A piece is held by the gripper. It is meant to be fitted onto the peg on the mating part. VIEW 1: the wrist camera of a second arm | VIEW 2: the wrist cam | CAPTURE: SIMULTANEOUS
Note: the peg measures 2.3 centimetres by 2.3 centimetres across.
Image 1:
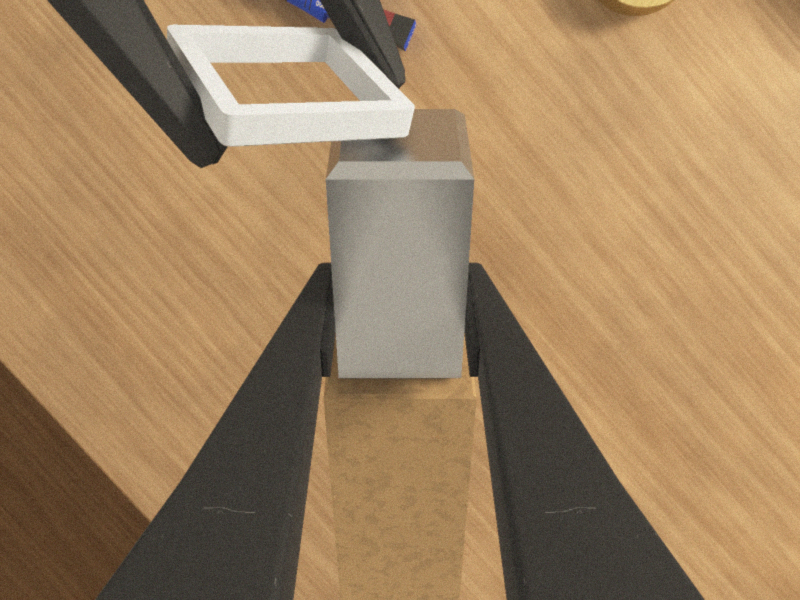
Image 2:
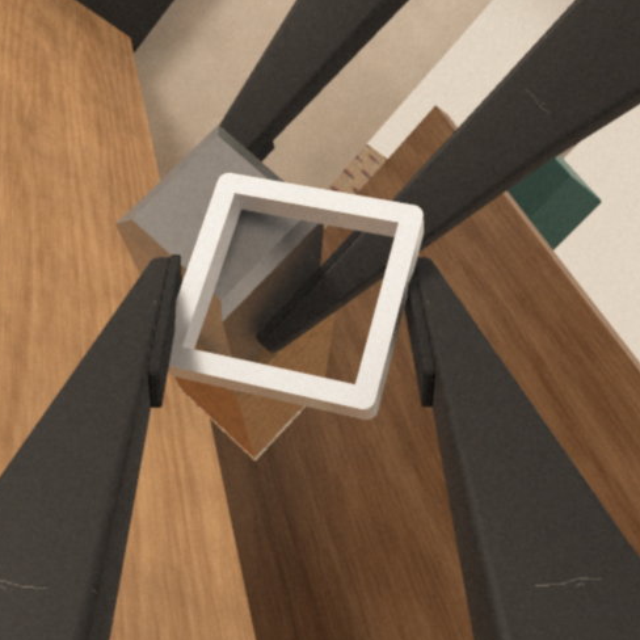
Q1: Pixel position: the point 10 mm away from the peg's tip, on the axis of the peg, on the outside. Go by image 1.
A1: [400, 75]
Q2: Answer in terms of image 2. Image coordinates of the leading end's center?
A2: [297, 298]
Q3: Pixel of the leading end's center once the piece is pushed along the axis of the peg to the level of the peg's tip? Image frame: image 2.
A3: [296, 308]
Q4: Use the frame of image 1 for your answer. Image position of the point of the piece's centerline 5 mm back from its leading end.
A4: [289, 66]
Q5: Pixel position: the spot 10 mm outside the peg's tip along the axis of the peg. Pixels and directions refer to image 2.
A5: [214, 192]
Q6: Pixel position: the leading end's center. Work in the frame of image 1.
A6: [285, 95]
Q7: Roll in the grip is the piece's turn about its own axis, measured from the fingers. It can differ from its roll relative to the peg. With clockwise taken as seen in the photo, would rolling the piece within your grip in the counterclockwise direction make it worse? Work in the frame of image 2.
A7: No
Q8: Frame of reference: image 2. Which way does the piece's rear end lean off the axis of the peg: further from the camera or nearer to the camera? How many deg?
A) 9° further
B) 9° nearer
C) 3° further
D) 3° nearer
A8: A
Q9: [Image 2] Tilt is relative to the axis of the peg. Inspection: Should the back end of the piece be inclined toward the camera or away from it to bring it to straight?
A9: The back end should be inclined 9° toward the camera.
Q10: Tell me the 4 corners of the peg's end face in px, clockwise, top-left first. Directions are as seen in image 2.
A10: [131, 219], [217, 135], [306, 212], [221, 300]
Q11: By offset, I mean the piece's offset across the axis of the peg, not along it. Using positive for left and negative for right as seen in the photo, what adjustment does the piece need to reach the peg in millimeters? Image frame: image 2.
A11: +10.2 mm
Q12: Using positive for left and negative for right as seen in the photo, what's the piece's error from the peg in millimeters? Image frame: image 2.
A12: -10.2 mm
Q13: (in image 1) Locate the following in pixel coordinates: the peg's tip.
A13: [400, 133]
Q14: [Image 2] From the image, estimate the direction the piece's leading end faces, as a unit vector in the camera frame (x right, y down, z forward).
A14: [0.14, 0.41, 0.90]
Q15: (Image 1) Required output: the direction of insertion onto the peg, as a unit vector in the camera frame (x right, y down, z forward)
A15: [0.00, 0.78, 0.62]
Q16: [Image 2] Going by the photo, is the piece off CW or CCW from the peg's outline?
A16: It's off 28° CCW.
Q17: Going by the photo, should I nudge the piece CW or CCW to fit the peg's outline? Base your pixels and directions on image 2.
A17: Nudge it 28° CW.
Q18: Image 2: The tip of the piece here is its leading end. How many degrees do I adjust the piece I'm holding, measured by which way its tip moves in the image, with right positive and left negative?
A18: -8°
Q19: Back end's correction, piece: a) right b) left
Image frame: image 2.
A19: a
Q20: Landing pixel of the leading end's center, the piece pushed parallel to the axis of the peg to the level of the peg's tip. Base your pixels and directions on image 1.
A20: [288, 126]
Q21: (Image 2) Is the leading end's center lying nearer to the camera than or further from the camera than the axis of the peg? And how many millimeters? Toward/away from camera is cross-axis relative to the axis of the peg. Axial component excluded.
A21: 15.9 mm nearer
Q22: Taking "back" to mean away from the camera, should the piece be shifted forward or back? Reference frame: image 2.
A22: back
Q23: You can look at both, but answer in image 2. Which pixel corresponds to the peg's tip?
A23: [219, 216]
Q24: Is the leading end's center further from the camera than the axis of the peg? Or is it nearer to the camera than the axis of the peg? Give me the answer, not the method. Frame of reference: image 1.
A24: Further
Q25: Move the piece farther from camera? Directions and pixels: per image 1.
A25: No
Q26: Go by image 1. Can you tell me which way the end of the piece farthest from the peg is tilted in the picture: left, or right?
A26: Right
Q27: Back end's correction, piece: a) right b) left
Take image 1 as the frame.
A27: b
